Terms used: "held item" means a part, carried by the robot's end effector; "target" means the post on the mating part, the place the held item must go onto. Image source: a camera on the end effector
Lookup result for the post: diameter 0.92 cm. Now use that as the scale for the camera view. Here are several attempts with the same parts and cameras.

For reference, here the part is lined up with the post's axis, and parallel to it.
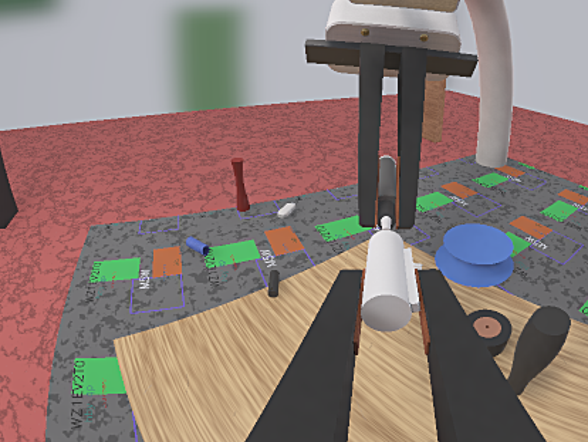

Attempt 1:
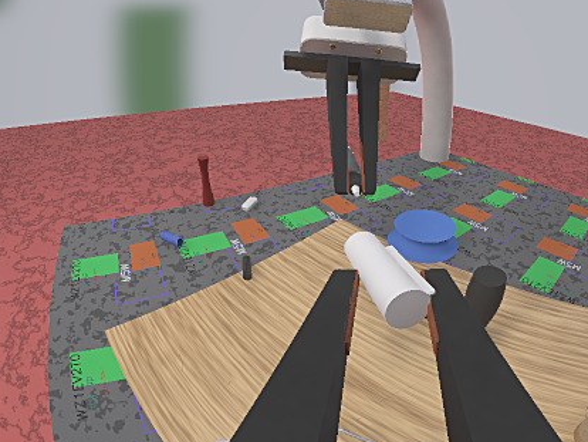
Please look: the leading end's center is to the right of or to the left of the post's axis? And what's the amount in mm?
Left, 4.0 mm
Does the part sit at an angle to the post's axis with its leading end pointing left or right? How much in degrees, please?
Left, 11 degrees
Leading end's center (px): (361, 246)

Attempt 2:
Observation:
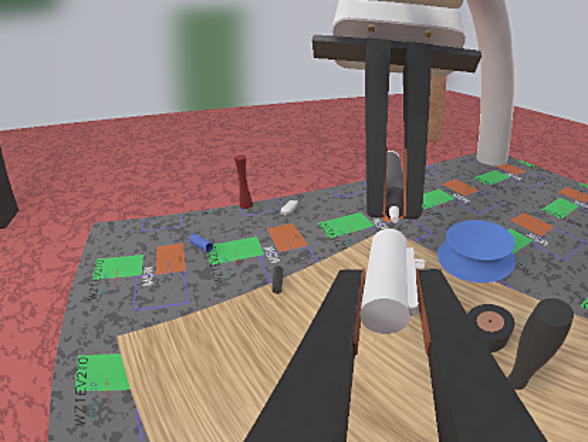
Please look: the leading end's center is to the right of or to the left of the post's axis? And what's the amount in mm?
Left, 2.5 mm
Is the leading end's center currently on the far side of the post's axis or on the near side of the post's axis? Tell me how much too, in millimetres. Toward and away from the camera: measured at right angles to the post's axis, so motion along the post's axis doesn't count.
Far side, 2.4 mm
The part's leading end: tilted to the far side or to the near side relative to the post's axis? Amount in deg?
Near side, 2 degrees
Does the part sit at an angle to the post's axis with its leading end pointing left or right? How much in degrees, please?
Right, 2 degrees
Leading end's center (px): (389, 243)

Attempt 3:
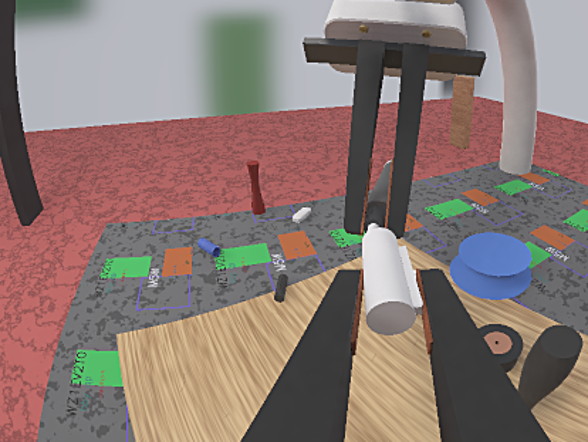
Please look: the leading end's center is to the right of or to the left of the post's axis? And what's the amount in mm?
Right, 3.6 mm
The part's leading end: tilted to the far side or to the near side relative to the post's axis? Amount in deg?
Near side, 2 degrees
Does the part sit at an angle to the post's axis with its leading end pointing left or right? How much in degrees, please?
Left, 12 degrees
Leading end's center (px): (379, 242)

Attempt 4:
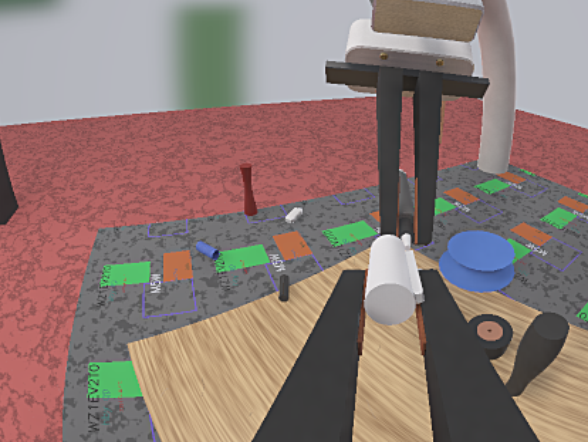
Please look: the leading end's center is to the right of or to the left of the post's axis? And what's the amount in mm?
Left, 7.8 mm
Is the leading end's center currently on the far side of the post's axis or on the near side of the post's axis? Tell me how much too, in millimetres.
Near side, 11.4 mm
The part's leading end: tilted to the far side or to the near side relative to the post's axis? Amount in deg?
Far side, 7 degrees
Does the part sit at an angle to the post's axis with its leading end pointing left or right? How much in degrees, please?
Left, 1 degree
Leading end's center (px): (388, 250)

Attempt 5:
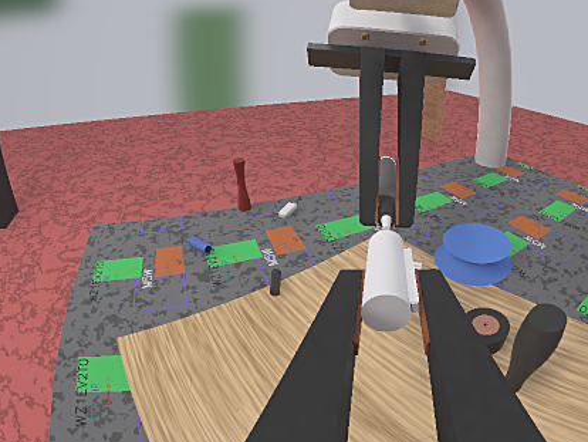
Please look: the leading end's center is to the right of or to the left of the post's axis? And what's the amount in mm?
Left, 0.1 mm
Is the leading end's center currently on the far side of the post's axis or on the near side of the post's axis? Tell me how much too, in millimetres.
Near side, 1.5 mm
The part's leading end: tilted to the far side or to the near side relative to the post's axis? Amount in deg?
0 degrees
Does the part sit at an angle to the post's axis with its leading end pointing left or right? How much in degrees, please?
0 degrees
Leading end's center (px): (386, 245)

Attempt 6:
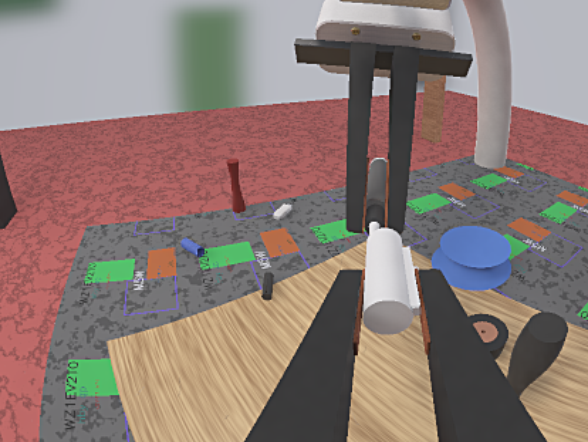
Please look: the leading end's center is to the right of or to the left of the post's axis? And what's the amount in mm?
Right, 4.1 mm
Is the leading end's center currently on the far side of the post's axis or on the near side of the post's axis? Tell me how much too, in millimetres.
Near side, 1.7 mm
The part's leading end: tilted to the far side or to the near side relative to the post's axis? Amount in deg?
Near side, 3 degrees
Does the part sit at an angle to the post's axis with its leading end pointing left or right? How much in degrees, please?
Left, 2 degrees
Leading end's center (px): (384, 242)

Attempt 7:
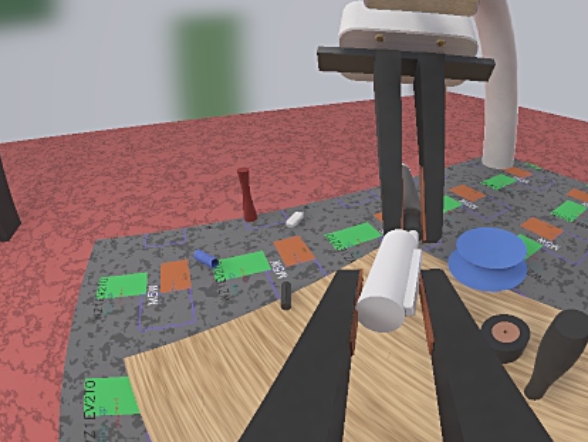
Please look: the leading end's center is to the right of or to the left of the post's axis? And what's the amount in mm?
Left, 5.6 mm
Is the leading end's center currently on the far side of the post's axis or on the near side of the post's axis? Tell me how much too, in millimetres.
Near side, 4.9 mm
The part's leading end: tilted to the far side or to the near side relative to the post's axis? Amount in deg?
Near side, 1 degree
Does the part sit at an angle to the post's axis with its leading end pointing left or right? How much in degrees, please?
Right, 9 degrees
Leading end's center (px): (399, 244)
